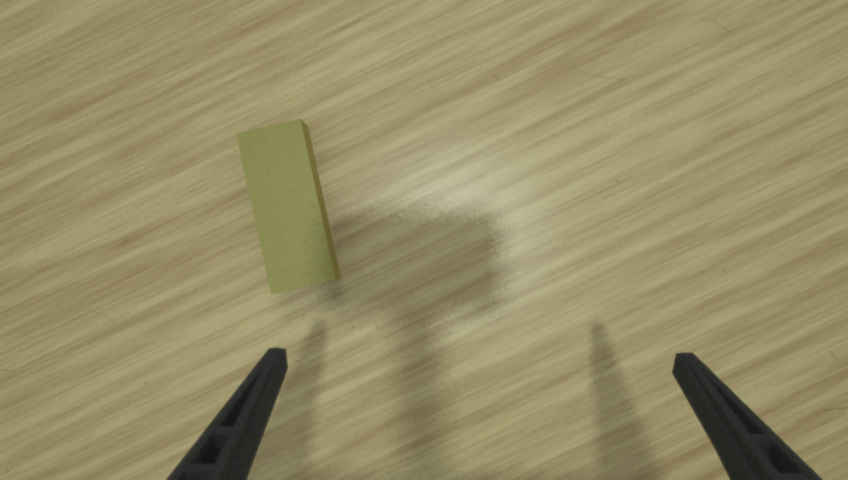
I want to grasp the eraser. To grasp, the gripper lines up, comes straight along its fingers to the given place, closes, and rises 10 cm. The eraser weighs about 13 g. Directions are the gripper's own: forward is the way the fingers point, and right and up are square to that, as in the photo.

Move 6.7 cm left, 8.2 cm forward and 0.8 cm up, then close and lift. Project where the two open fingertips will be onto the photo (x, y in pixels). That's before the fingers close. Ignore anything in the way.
(148, 202) and (403, 203)

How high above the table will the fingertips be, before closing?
1.0 cm

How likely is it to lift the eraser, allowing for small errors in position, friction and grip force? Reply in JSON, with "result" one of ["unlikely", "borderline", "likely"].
{"result": "likely"}
